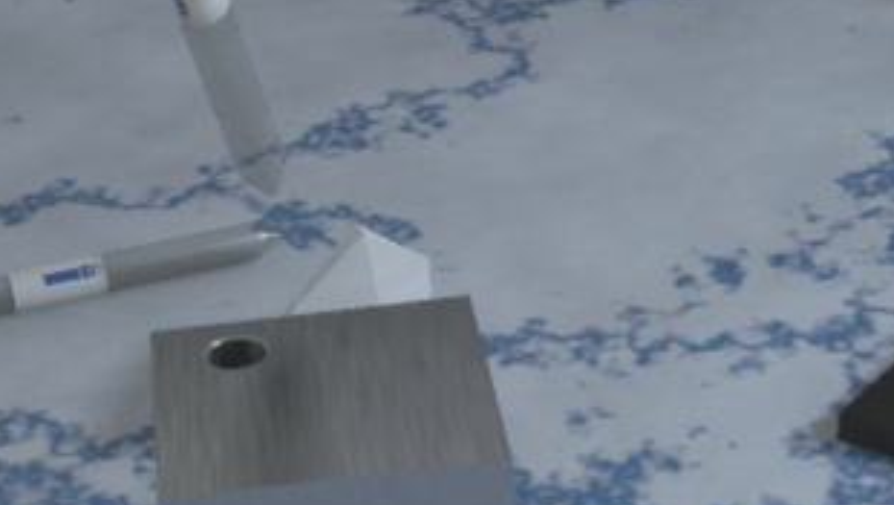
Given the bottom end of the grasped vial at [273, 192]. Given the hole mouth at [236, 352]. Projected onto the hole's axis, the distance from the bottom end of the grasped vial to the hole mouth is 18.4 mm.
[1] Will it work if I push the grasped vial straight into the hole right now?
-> No. Tilt the grasped vial's rear end 11° right and 18° away from the camera, pivoting on its bottom. Move the grasped vial 10.5 mm left and 27.6 mm towards the camera. Then push it straight in.

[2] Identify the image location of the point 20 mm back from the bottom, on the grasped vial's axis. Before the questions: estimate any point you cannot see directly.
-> [245, 119]

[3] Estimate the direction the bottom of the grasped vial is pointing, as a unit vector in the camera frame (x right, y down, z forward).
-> [0.25, 0.58, 0.78]

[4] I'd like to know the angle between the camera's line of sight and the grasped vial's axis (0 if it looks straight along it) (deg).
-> 46

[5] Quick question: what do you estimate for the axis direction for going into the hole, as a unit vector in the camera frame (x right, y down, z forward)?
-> [0.09, 0.82, 0.57]

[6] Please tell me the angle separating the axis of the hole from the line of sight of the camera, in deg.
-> 60

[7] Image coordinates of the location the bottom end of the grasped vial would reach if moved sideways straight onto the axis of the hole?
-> [225, 266]

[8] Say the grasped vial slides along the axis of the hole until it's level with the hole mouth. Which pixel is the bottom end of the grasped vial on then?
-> [282, 275]
